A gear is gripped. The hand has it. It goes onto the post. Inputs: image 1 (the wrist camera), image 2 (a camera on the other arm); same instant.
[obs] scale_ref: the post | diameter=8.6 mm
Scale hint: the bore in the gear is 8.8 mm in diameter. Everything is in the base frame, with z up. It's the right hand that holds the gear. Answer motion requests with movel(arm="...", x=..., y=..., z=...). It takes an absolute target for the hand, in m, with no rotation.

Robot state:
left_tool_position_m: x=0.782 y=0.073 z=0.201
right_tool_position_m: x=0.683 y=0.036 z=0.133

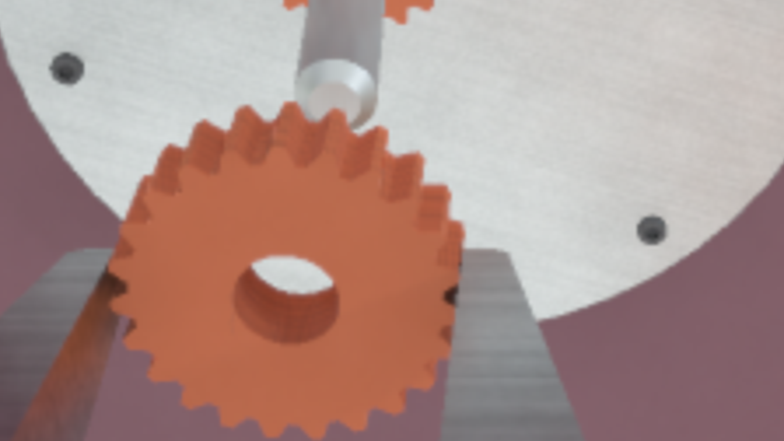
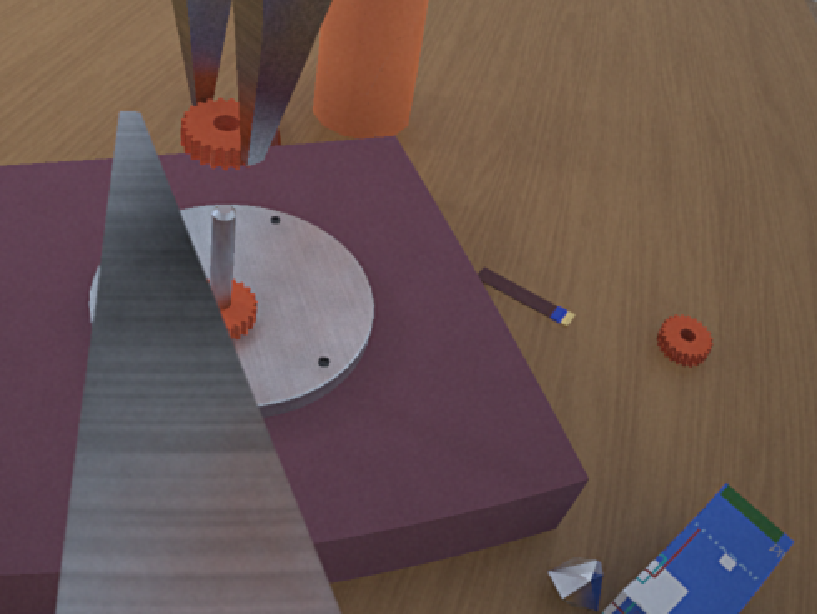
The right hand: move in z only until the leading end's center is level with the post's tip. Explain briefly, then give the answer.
Now at x=0.683 y=0.036 z=0.133
Move by x=0.000 y=0.000 z=-0.030
x: 0.683 + 0.000 = 0.683
y: 0.036 + 0.000 = 0.036
z: 0.133 - 0.030 = 0.103
Final answer: movel(arm="right", x=0.683, y=0.036, z=0.103)

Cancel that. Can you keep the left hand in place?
movel(arm="left", x=0.782, y=0.073, z=0.201)
